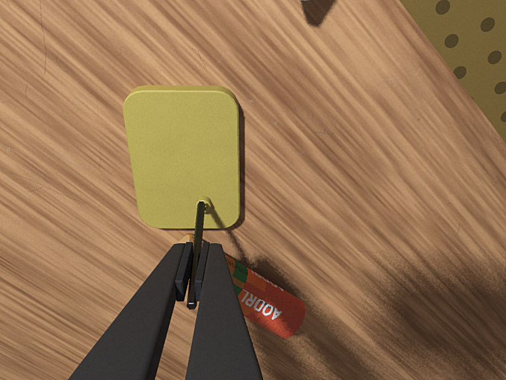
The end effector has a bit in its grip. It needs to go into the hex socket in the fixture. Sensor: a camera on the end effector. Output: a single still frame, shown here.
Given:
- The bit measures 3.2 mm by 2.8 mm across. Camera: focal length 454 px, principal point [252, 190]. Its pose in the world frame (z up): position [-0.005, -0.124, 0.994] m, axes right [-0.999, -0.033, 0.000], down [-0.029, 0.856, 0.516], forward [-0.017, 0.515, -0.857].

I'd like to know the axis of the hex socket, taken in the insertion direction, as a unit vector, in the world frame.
[0.00, 0.00, -1.00]

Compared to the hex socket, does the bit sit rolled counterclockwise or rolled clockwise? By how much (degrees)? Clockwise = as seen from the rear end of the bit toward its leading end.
Can't tell exactly from this view: somewhere between 18 degrees clockwise and 20 degrees counterclockwise. A closer look or another angle would help.

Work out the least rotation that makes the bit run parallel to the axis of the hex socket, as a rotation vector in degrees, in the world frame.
[0, 3, 0]

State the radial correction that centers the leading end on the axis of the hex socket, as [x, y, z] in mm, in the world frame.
[-0.2, 4.0, 0.0]

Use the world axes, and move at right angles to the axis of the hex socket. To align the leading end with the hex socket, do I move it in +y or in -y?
+y

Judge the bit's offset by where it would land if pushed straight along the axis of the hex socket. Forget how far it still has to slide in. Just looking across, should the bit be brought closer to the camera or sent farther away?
farther away

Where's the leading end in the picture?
[201, 203]

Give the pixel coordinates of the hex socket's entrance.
[203, 207]

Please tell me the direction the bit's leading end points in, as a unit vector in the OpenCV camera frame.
[-0.05, -0.51, 0.86]

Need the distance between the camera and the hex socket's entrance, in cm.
19.8 cm

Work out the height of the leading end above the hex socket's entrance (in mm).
3.7 mm

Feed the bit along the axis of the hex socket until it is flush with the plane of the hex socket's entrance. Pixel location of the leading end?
[202, 199]
